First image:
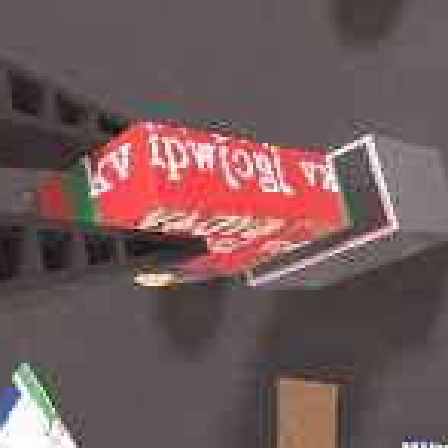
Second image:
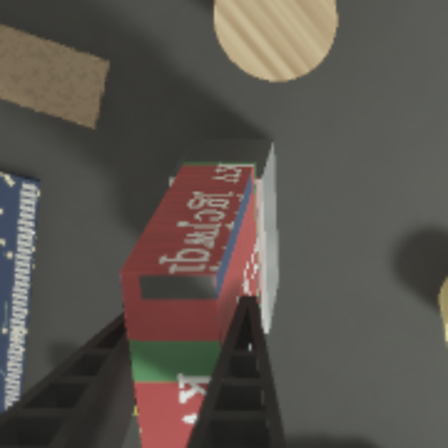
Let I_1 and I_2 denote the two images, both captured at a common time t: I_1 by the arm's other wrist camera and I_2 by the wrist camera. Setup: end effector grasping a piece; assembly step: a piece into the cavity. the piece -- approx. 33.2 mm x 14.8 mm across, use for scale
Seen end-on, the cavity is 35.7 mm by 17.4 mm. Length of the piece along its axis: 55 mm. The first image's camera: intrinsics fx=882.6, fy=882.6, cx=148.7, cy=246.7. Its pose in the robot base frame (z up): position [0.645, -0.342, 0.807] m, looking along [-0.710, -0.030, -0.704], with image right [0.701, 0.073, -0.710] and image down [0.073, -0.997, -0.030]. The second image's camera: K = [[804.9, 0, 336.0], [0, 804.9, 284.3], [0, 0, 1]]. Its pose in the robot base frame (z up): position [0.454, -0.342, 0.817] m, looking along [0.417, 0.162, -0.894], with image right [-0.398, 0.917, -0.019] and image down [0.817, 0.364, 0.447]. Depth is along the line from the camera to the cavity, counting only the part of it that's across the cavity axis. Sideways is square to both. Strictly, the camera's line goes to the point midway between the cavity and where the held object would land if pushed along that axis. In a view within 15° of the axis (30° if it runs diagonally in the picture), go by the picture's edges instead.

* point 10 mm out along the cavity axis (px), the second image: (213, 278)
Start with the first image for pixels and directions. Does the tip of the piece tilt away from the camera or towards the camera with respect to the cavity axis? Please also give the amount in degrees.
0 degrees
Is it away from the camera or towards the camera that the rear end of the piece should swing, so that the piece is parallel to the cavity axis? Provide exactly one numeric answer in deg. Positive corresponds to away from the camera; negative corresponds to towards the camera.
0
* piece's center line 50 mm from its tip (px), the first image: (107, 203)
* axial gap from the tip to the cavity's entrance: 0.2 mm
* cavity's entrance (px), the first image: (305, 215)
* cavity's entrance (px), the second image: (220, 259)
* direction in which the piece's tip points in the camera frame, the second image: [0.01, -0.44, 0.90]
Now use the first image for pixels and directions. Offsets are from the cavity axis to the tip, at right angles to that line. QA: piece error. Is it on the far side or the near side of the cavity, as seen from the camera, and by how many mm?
Far side, 6.2 mm
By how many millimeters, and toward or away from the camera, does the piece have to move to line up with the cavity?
6.2 mm toward the camera.
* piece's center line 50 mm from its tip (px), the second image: (182, 351)
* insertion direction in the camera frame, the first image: [0.71, 0.03, 0.70]
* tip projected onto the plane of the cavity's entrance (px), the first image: (280, 219)
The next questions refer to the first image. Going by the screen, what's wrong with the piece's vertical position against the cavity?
It's low
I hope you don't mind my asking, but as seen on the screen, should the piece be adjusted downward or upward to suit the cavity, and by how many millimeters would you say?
Upward, 1.5 mm
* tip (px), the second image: (224, 234)
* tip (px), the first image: (280, 219)
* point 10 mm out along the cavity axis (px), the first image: (276, 212)
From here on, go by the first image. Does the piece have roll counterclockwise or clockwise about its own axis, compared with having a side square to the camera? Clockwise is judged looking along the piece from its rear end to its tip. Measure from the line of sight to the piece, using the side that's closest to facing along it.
counterclockwise
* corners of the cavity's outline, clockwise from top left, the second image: (175, 183), (255, 184), (262, 328), (188, 327)
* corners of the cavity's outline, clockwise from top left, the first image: (233, 207), (364, 142), (389, 224), (251, 280)
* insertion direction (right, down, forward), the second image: [0.02, -0.45, 0.89]
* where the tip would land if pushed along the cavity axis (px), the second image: (224, 233)
